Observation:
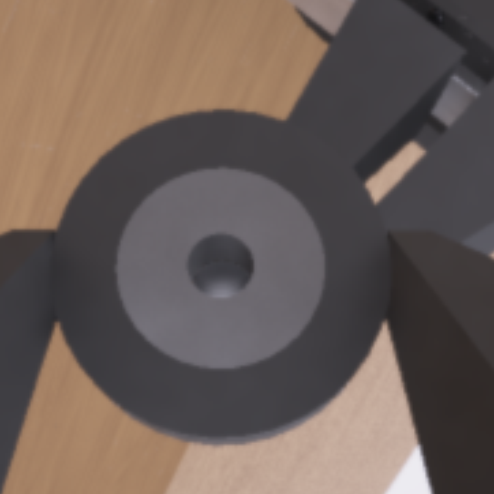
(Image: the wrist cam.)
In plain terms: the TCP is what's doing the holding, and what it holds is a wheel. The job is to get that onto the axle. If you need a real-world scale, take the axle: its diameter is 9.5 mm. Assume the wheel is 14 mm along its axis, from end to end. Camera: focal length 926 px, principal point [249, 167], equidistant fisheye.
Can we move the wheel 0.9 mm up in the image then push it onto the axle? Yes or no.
Yes. It's already straight, so go ahead.
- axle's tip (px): [221, 288]
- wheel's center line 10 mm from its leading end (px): [221, 272]
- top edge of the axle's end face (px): [221, 261]
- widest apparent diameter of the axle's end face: 57 px
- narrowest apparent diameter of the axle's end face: 55 px
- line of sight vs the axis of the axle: 14.8°
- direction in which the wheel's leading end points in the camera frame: [-0.01, 0.38, 0.93]
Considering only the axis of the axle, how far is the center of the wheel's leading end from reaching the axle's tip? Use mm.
Unclear from nearly end-on: roughly 0 to 15 mm. A side view would help.
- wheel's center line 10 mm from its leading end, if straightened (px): [220, 272]
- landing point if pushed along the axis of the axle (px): [222, 293]
